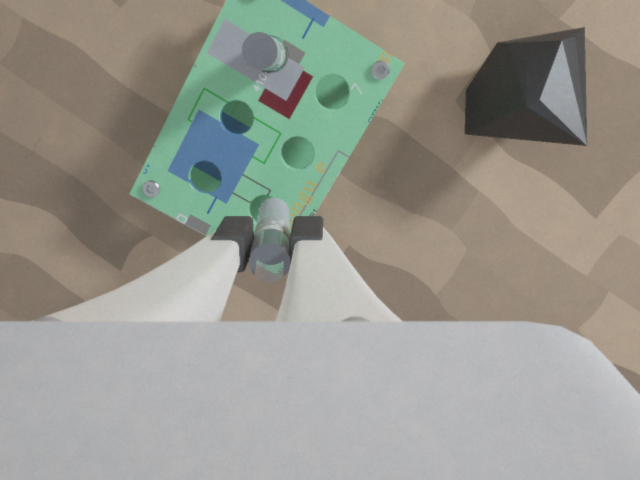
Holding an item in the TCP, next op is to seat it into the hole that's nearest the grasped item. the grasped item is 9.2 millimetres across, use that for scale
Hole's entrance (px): (264, 211)
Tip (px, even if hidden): (274, 211)
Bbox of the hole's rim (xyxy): [248, 195, 280, 226]
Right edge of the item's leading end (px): (287, 211)
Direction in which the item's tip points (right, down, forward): [-0.08, -0.28, 0.96]
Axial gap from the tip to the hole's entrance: 11.6 mm
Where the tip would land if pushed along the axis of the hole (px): (277, 203)
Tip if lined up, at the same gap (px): (260, 219)
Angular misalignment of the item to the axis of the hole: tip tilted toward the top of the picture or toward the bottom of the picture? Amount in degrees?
0 degrees
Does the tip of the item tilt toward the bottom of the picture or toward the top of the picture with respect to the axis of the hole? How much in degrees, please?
0 degrees
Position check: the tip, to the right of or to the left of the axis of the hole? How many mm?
Right, 4.3 mm
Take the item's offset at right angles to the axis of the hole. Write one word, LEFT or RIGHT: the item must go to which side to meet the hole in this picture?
LEFT
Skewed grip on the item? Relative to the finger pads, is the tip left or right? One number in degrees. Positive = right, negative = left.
-4
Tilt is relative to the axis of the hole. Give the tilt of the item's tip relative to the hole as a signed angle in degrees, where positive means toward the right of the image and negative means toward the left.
-4°
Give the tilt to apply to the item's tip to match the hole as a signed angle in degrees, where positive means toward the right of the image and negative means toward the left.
+4°
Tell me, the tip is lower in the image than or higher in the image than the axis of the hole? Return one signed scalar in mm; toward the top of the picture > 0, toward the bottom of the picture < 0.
2.5
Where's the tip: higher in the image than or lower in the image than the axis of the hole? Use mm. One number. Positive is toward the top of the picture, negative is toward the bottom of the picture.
2.5
